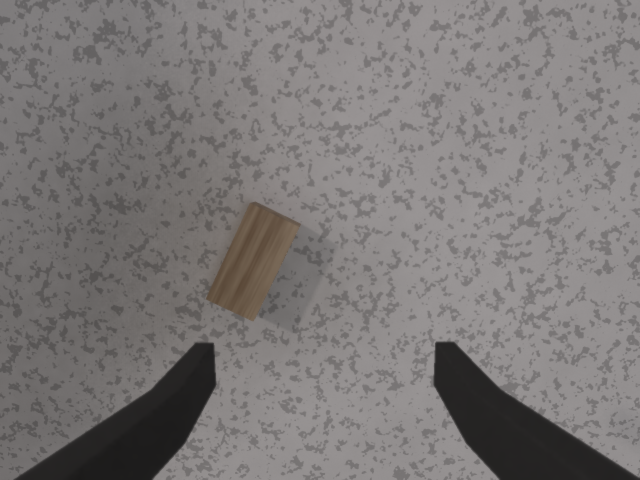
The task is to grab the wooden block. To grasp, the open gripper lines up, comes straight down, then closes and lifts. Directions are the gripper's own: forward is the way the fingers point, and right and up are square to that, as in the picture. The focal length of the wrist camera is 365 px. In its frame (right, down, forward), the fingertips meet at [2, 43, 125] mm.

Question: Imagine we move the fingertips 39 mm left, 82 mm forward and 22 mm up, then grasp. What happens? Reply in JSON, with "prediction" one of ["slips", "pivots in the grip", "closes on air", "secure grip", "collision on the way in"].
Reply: {"prediction": "secure grip"}

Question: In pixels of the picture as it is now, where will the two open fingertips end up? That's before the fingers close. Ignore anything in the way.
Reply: [185, 256] and [320, 255]
